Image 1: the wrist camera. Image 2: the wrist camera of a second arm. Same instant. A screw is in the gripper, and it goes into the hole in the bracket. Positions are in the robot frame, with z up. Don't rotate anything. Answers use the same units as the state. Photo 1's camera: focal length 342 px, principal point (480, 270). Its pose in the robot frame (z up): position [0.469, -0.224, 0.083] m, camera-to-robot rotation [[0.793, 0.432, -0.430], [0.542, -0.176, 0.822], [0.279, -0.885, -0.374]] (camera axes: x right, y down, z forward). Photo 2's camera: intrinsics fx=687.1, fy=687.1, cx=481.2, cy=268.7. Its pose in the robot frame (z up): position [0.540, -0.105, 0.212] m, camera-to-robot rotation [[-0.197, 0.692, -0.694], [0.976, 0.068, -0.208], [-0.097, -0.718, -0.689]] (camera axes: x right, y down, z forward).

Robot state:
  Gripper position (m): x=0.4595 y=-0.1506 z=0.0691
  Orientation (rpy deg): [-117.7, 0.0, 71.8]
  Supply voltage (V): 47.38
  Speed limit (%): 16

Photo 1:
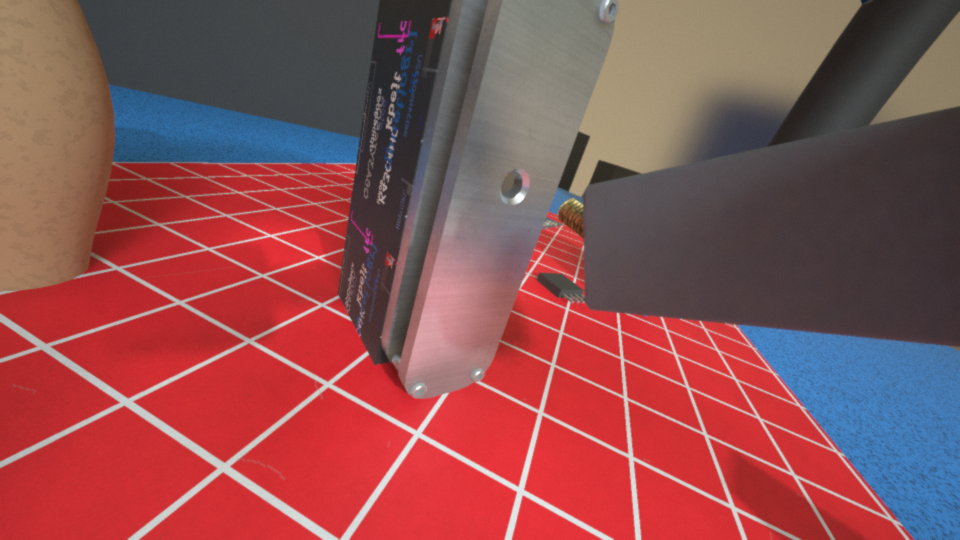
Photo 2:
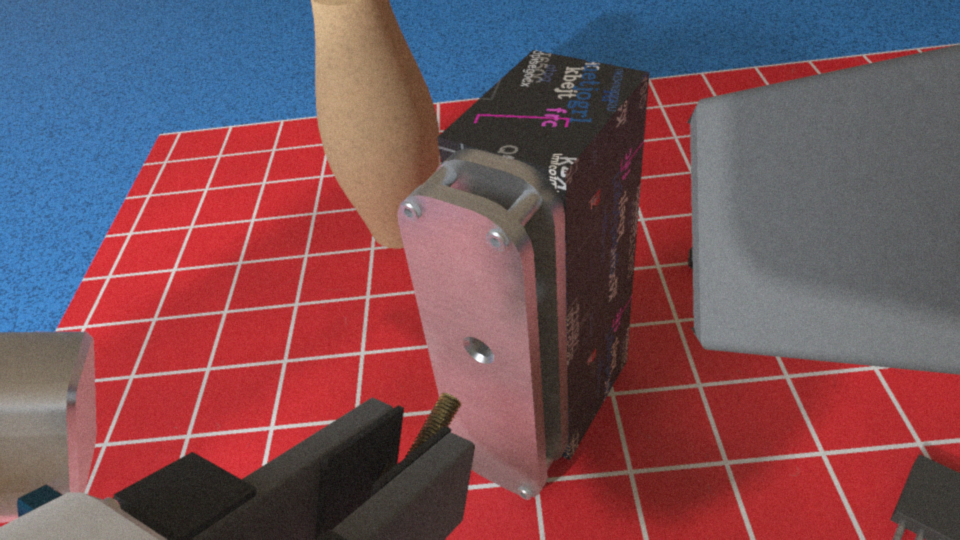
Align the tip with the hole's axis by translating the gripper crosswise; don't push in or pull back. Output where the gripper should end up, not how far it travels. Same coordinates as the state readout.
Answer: x=0.4587 y=-0.1528 z=0.0690

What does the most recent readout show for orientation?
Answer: [-117.7, 0.0, 71.8]

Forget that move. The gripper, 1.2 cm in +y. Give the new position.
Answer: x=0.4595 y=-0.1386 z=0.0691
